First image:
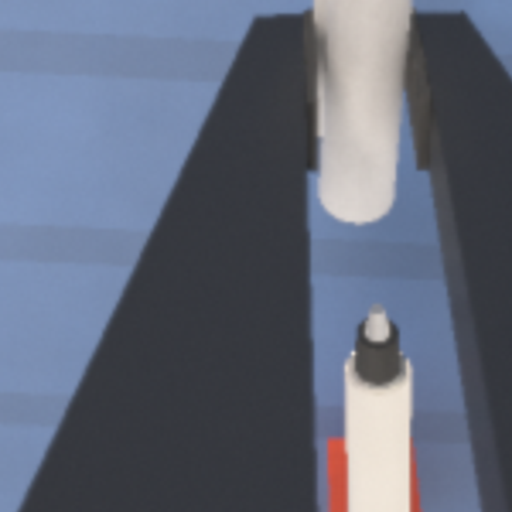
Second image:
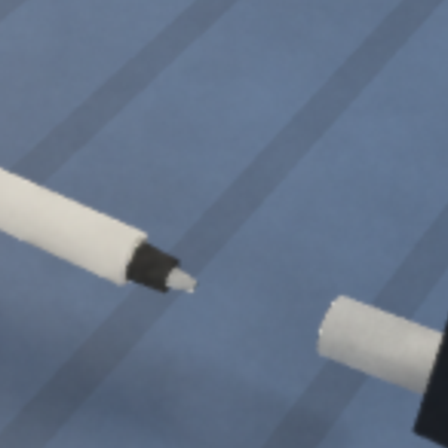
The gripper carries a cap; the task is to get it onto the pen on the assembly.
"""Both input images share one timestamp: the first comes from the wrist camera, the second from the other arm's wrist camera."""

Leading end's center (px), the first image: (356, 194)
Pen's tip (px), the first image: (377, 309)
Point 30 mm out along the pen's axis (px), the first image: (375, 157)
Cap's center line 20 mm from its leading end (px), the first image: (363, 97)
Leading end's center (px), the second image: (330, 324)
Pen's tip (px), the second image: (195, 287)
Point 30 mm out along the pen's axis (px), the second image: (347, 356)
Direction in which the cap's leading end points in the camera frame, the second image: [-0.84, -0.34, 0.41]
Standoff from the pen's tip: 25 mm
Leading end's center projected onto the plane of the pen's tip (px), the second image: (204, 268)
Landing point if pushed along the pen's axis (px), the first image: (358, 320)
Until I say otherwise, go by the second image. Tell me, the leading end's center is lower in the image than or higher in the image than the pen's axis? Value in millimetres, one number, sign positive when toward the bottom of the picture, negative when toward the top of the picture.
-4
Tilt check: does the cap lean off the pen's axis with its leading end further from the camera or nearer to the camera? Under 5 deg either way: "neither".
Further
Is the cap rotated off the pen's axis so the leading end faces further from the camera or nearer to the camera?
Further
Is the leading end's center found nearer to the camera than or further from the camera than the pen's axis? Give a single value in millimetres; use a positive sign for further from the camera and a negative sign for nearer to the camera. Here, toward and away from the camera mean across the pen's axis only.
0
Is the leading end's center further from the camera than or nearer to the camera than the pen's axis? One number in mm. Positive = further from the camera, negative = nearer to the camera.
0
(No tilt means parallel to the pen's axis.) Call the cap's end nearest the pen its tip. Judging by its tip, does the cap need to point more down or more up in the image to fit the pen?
up
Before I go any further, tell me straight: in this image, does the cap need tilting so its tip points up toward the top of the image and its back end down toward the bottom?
Yes
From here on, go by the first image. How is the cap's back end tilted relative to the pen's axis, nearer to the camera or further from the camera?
Nearer
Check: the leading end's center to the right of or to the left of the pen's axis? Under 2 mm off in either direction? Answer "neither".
Left
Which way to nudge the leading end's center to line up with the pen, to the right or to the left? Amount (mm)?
3 mm right
